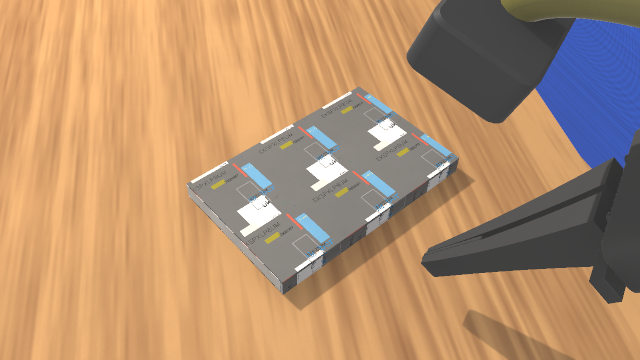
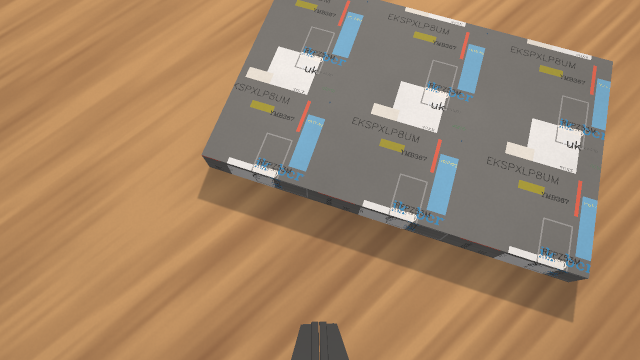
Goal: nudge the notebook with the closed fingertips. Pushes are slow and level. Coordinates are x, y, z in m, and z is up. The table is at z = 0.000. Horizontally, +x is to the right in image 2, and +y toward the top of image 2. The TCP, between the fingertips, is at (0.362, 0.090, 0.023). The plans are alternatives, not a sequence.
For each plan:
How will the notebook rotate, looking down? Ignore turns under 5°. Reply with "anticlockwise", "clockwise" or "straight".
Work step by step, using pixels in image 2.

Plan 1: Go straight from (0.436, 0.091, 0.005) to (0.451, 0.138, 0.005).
Center of mass: (413, 113)
Path: (537, 329) to (556, 199)
Looking along the push, its line passes 0.060 m right of the center of mass.
Pushing on the right turns it counterclockwise.
Answer: anticlockwise

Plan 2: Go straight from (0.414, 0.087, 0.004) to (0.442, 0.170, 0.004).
Center of mass: (413, 113)
Path: (475, 343) to (517, 123)
Looking along the push, its line passes 0.042 m right of the center of mass.
Pushing on the right turns it counterclockwise.
Answer: anticlockwise
